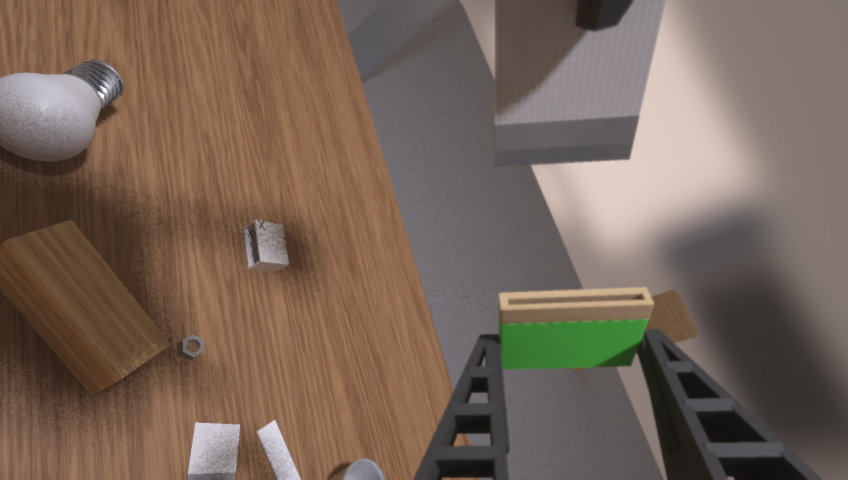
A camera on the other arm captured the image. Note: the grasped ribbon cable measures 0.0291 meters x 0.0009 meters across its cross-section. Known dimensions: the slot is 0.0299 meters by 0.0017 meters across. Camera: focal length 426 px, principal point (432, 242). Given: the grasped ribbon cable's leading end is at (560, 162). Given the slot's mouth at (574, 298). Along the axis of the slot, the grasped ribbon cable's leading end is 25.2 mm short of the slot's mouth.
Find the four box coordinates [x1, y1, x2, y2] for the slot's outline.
[507, 293, 643, 303]

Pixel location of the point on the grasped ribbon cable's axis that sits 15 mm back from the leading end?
(568, 95)

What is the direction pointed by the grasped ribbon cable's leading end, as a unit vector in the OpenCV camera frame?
[0.09, 0.77, 0.63]

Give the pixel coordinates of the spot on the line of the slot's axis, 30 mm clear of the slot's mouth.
(594, 187)

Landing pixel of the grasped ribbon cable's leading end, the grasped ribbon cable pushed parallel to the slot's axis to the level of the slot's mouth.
(550, 248)

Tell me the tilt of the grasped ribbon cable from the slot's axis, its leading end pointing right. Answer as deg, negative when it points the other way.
0

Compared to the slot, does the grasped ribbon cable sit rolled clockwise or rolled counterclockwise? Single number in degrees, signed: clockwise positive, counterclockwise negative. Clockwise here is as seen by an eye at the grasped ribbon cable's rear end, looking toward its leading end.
+1

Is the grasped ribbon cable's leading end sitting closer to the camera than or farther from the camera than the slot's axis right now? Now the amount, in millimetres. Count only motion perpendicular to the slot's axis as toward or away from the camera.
16 mm farther

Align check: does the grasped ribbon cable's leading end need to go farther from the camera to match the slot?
no

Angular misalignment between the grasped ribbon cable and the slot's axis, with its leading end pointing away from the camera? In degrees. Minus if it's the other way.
-1

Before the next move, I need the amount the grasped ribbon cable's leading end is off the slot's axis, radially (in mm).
18
